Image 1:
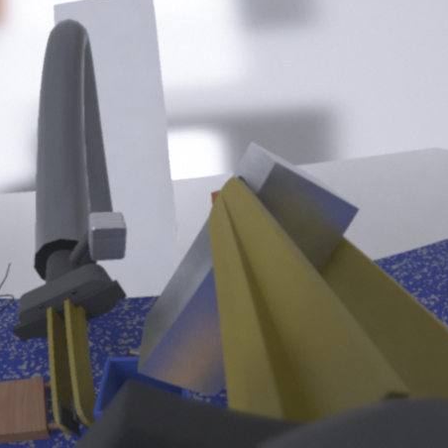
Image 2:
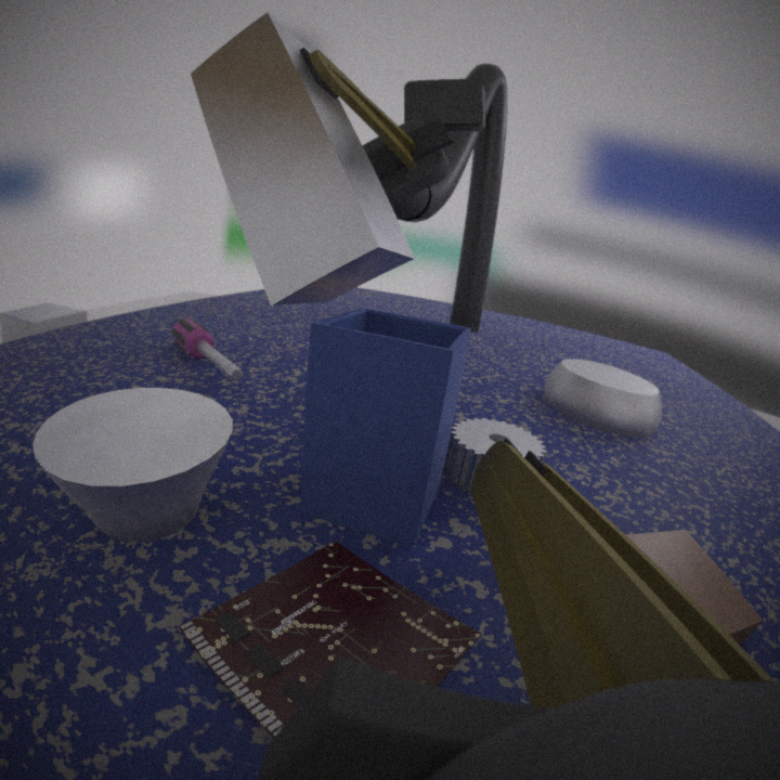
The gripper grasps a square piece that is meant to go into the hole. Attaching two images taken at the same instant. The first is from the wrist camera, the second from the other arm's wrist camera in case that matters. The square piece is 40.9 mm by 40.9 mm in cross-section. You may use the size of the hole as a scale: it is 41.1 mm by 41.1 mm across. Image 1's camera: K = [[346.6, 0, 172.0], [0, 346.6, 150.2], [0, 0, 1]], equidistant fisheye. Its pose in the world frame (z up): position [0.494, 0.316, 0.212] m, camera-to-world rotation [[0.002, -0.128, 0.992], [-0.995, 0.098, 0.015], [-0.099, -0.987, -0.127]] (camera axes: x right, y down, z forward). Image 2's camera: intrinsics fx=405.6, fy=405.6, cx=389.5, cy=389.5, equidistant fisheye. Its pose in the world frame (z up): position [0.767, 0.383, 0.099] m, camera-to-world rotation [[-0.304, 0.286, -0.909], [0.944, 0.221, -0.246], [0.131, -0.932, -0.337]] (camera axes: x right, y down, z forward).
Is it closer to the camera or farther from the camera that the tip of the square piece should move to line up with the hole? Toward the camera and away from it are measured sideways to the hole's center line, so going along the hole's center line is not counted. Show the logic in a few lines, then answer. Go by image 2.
Image 2: tip at [348, 279], hole at [399, 325]
Image 1: tip at [177, 356], hole at [142, 382]
Let g be the gap along the axis, d the offset away from image 2's camera, and s the offset to the right in image 2
s ≈ -20.0 mm
In image 2 it looks 13.7 mm out along the axis: 0.98 g + 0.18 d + 0.01 s = 13.7
In image 1 it looks 10.3 mm out along the axis: 0.71 g - 0.7 d - 0.08 s = 10.3
Solving: g = 13.9 mm, d = 1.7 mm
=> closer
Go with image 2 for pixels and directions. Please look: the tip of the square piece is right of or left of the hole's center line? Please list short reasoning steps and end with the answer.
Tip at [348, 279], hole at [399, 325]
Gap along the axis ≈ 13.8 mm
Pushed straight in, it lands at [343, 317]
Its miss has a component of 56.5 px left
Scale that way ≈ 2.83 px/mm
Offset = 56.5 / 2.83 = 20.0 mm
=> left
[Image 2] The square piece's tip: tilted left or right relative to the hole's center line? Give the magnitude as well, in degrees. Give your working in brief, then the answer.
Tip at [348, 279]
50 mm back along its center line: [299, 163]
If it were straight, that would be at [366, 140]
The difference has a component of 68.2 px left
At about 2.75 px/mm, that's 68.2 / 2.75 = 24.8 mm
Its rear end leans asin(24.8 / 50) = 30° that way, so its tip points right
=> 30° right
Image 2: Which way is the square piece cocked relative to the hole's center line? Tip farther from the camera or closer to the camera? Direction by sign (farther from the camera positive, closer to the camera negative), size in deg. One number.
-16
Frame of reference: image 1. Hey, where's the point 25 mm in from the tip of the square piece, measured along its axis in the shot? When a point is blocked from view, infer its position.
[201, 325]
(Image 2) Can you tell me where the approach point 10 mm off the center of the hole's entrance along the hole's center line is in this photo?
[403, 297]
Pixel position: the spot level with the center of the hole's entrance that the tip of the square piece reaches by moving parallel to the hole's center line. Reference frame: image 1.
[179, 374]
